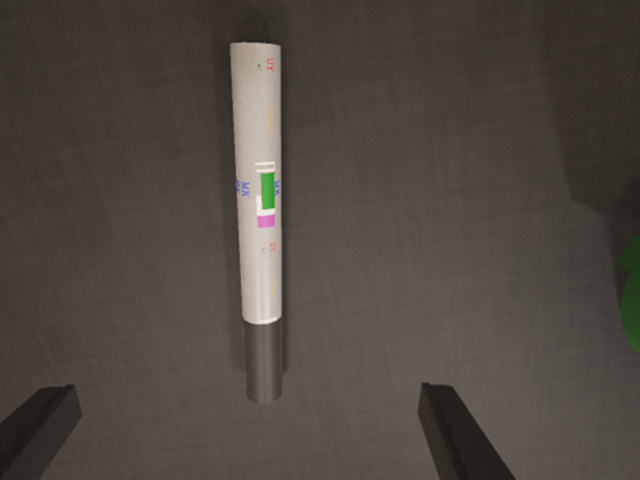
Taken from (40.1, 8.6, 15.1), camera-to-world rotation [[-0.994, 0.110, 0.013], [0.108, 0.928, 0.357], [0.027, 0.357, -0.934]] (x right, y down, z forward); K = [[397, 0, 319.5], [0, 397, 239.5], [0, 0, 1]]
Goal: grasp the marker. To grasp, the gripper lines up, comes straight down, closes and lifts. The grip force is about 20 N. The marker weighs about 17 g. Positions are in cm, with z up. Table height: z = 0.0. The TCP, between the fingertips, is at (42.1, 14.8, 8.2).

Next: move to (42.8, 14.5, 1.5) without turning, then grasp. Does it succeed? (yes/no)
no

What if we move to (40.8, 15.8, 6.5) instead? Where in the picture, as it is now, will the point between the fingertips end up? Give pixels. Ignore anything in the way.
(311, 379)

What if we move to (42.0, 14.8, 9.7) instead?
(243, 457)
